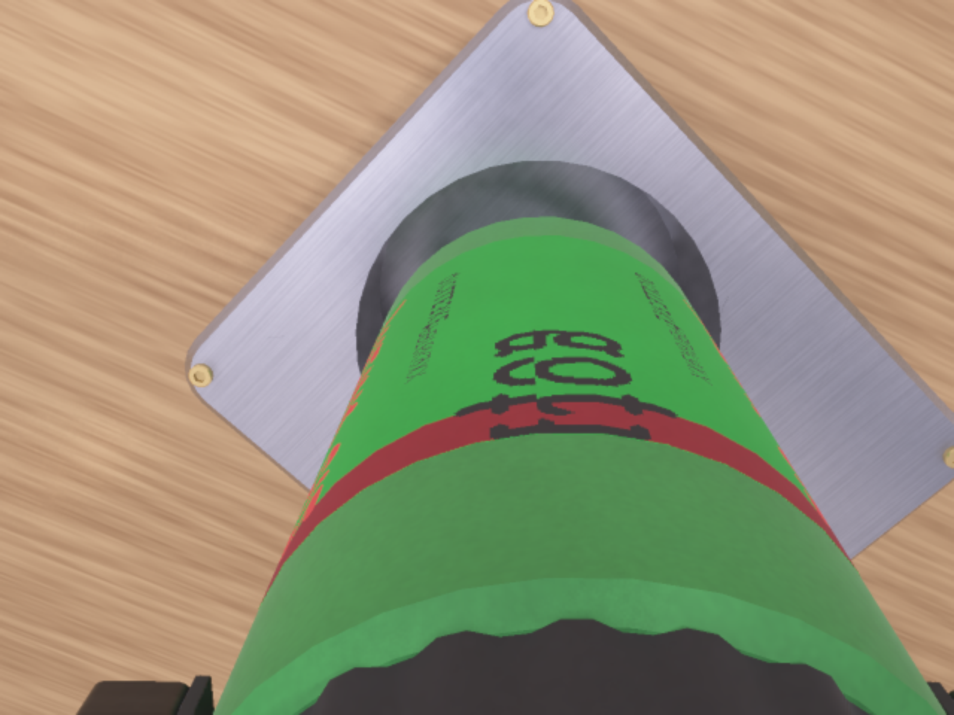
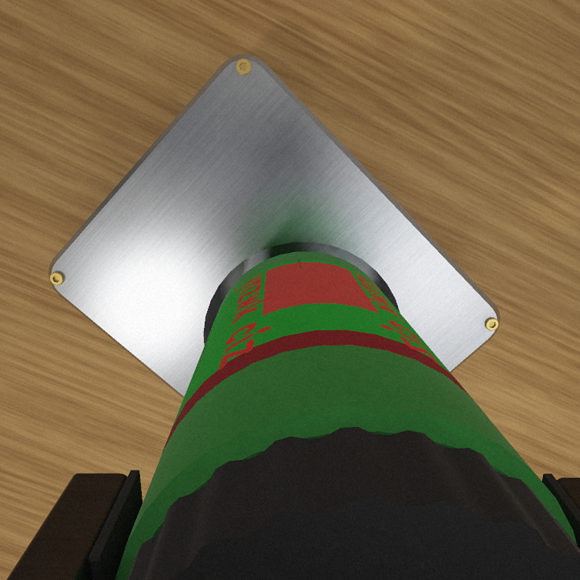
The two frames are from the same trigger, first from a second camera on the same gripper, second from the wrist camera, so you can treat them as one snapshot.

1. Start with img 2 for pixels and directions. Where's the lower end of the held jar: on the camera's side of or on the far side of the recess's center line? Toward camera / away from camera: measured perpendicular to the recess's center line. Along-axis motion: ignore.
Camera's side
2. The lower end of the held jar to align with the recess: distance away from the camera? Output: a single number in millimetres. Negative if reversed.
+3
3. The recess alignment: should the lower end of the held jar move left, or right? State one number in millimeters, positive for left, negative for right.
0
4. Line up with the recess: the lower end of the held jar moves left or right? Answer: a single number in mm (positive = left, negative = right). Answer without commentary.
0
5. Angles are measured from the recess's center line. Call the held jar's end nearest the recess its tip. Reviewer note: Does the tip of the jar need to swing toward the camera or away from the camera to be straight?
The tip needs to swing 2° toward the camera.
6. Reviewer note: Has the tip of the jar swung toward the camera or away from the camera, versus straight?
The tip has swung 2° away from the camera.
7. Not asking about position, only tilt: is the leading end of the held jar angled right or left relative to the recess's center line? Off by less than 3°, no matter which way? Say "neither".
neither
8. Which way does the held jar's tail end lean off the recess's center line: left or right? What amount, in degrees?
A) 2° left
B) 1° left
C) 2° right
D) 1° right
C
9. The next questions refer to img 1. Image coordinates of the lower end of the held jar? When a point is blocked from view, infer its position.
x=538, y=374
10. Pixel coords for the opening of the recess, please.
x=537, y=345
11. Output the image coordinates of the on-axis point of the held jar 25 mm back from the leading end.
x=542, y=432
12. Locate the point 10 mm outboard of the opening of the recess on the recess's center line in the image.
x=540, y=362
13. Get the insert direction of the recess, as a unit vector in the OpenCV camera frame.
[0.01, -0.31, 0.95]
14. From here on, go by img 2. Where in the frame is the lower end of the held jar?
x=303, y=338
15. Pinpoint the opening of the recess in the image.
x=303, y=339
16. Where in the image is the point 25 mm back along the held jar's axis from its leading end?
x=308, y=367
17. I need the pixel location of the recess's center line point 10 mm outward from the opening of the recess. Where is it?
x=303, y=351
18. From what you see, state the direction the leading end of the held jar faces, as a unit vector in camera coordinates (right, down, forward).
[-0.03, -0.24, 0.97]
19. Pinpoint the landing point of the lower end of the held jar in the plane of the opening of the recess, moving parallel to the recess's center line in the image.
x=303, y=331
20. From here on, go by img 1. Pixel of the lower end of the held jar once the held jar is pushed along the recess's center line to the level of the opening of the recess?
x=536, y=362
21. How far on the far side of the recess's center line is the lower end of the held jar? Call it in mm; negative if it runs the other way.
+3
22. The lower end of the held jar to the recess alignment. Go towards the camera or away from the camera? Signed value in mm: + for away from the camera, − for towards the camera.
-3
